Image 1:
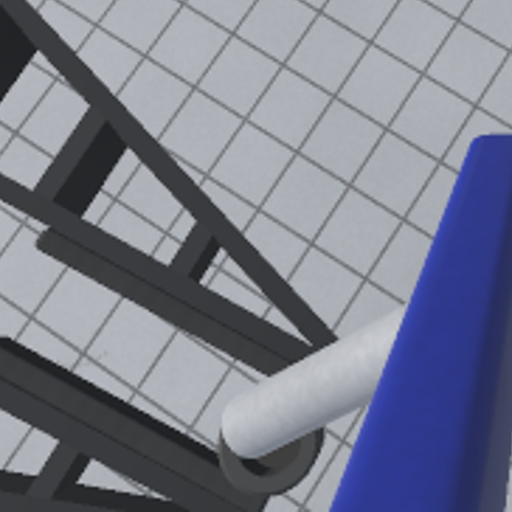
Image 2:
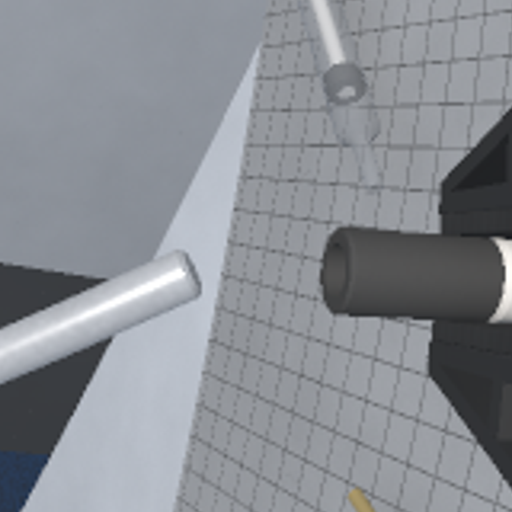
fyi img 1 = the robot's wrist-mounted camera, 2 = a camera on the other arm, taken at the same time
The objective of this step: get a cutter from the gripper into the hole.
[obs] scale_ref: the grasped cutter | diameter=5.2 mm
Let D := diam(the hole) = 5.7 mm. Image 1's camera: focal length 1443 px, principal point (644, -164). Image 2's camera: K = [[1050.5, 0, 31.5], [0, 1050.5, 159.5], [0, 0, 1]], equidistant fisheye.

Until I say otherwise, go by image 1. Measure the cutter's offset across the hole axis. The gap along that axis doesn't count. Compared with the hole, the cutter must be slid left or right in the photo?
Right
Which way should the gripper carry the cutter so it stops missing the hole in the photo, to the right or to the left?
It should carry it to the right.
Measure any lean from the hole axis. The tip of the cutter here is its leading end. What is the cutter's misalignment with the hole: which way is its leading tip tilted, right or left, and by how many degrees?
Left, 32 degrees
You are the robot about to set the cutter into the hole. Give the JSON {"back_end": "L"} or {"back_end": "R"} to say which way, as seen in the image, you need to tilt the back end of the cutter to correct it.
{"back_end": "L"}
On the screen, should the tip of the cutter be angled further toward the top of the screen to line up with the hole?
Yes
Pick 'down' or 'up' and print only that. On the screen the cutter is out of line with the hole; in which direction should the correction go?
down
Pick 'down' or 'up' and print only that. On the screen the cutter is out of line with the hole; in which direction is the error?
up
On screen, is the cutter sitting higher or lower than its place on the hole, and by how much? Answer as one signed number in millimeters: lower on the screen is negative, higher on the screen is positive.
+2 mm
